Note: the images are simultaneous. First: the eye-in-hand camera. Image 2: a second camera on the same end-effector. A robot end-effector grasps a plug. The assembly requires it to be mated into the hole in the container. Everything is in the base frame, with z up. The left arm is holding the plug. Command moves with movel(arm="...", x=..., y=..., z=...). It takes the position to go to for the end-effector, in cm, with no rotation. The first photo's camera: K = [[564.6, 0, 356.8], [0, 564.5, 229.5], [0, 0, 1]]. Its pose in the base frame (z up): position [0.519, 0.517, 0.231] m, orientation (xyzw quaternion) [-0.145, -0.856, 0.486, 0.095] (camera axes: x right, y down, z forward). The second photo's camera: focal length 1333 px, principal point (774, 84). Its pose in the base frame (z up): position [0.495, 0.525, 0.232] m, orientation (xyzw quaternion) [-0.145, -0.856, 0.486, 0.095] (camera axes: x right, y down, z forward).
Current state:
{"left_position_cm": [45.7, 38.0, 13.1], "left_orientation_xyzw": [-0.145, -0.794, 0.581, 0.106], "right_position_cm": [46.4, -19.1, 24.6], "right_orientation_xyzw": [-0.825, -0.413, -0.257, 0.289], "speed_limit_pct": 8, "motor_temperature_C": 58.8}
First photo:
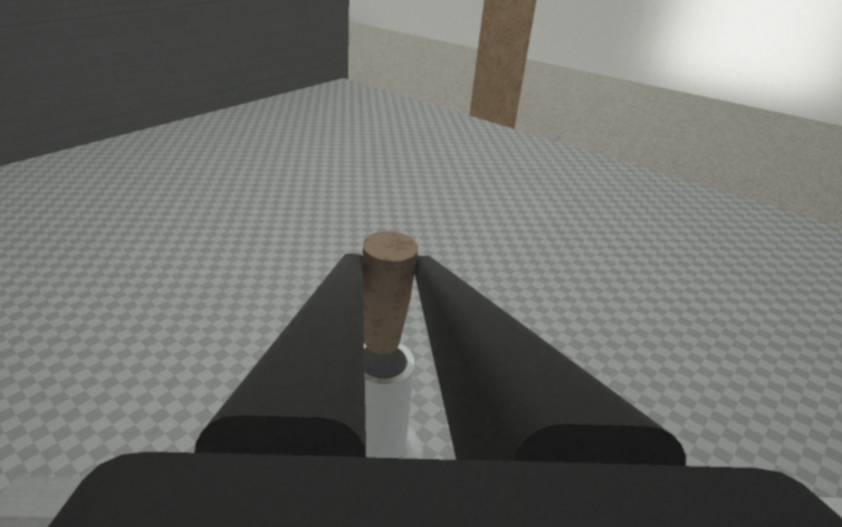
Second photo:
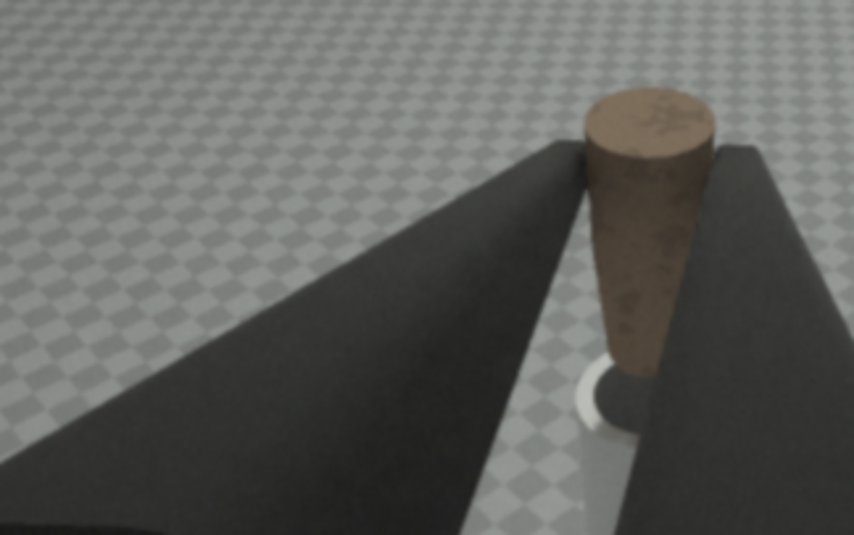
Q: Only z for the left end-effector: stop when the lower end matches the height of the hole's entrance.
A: movel(arm="left", x=45.7, y=38.0, z=12.6)

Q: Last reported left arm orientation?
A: [-0.145, -0.794, 0.581, 0.106]
